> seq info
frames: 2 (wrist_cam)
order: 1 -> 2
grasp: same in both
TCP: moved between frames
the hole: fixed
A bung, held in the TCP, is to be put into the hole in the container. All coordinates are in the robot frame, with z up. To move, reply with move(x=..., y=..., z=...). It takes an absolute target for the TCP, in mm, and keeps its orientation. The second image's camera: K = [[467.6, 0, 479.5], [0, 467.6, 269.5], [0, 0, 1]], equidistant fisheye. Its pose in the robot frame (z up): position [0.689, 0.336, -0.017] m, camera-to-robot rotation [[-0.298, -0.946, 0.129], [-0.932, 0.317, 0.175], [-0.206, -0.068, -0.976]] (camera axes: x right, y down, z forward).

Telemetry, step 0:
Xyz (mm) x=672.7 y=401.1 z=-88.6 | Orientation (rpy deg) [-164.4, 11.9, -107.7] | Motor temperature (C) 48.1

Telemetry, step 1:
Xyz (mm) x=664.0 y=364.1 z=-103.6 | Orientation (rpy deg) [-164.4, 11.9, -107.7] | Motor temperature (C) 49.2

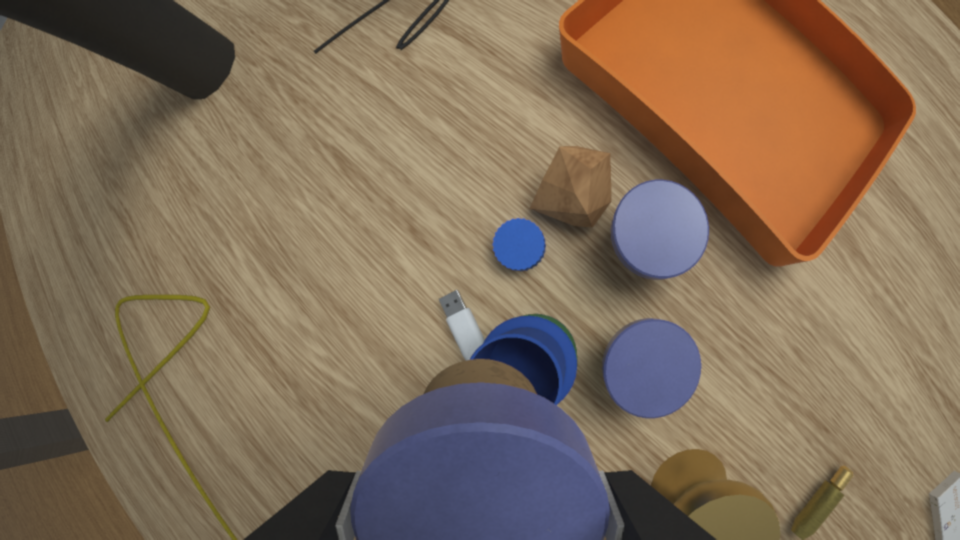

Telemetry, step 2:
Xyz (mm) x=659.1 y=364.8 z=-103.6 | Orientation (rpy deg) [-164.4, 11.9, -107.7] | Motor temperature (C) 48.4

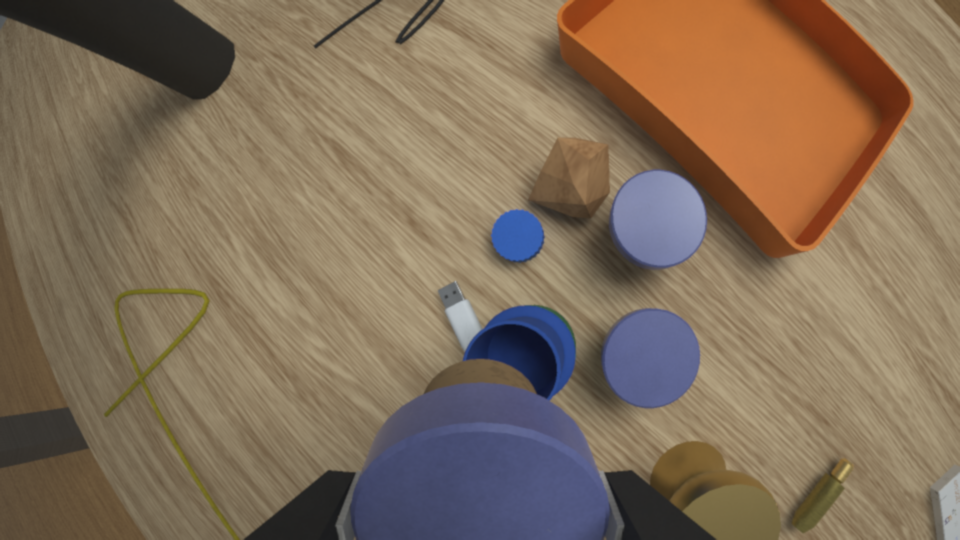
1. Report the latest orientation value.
[-164.4, 11.9, -107.7]
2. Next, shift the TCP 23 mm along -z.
move(x=659.1, y=364.8, z=-126.6)
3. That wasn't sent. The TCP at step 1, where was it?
x=664.0 y=364.1 z=-103.6
